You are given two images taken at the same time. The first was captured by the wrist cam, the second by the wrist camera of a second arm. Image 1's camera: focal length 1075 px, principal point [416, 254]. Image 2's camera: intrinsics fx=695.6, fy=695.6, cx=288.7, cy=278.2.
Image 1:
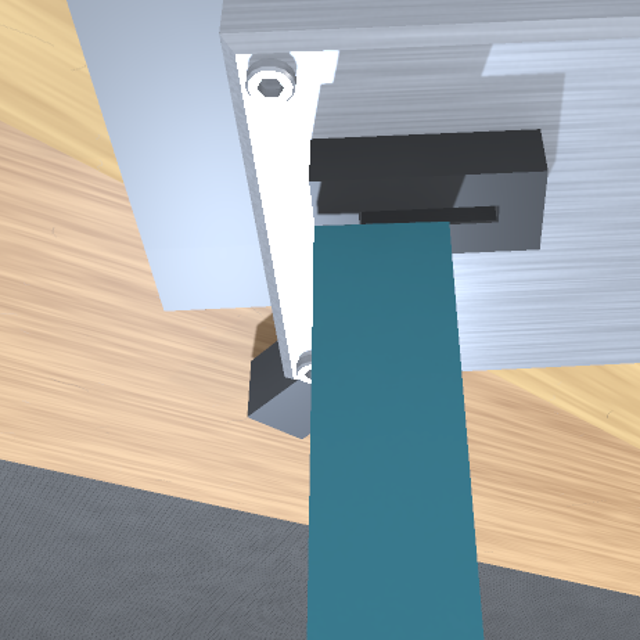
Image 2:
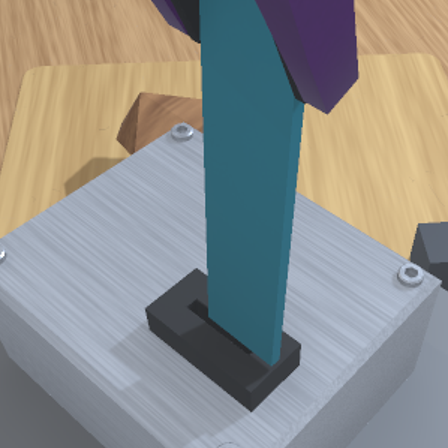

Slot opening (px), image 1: [429, 217]
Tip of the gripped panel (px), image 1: [381, 228]
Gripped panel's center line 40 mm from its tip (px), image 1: [391, 527]
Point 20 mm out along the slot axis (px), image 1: [438, 343]
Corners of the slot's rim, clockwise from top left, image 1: [360, 212], [497, 206], [496, 221], [361, 227]
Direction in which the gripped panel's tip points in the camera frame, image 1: [-0.05, -0.79, 0.61]
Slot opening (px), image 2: [221, 325]
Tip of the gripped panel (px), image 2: [243, 338]
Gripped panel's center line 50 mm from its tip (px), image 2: [249, 125]
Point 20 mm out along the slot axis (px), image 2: [216, 260]
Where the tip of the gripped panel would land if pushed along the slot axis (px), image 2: [243, 343]
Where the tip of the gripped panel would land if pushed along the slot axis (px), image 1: [381, 218]
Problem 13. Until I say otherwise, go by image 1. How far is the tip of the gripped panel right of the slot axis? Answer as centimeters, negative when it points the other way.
-0.6
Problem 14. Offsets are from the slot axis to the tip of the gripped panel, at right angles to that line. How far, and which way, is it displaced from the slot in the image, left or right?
6 mm left
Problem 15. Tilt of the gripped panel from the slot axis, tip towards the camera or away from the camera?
Towards
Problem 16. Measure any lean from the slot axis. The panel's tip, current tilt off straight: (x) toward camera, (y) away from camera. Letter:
x
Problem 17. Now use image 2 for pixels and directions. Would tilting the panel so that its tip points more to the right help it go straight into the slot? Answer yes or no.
yes
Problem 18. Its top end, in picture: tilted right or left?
right
